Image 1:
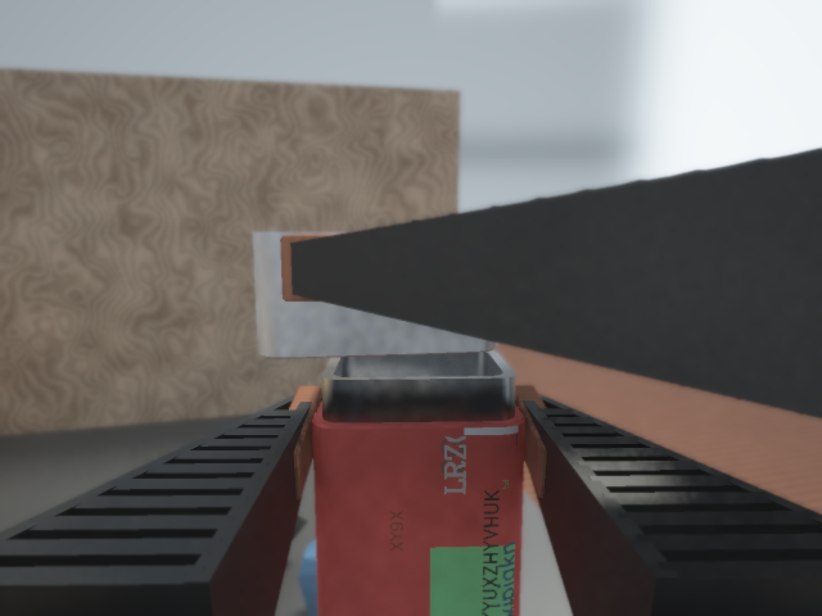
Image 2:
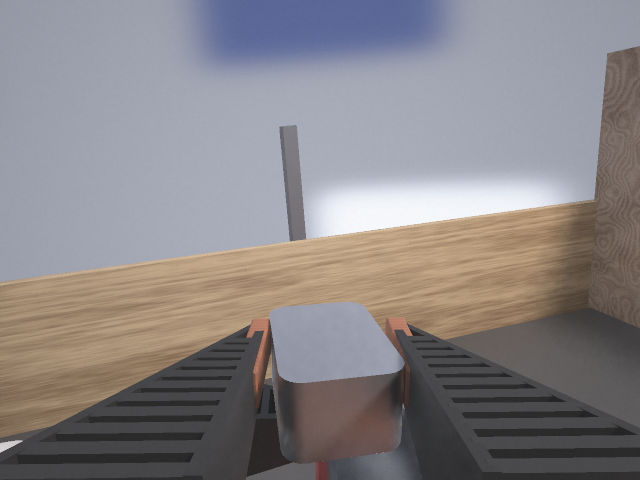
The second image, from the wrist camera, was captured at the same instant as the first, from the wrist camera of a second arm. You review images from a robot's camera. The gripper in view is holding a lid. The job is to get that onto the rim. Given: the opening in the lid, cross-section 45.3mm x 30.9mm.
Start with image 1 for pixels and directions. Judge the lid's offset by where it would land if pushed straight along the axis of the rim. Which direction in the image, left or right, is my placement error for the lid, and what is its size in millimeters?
Left, 9.3 mm

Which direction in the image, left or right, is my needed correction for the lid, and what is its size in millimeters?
Right, 9.3 mm

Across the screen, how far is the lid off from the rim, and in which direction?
9.3 mm to the left

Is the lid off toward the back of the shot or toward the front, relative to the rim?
Toward the front

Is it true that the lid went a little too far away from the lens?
No

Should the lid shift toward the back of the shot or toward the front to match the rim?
Toward the back
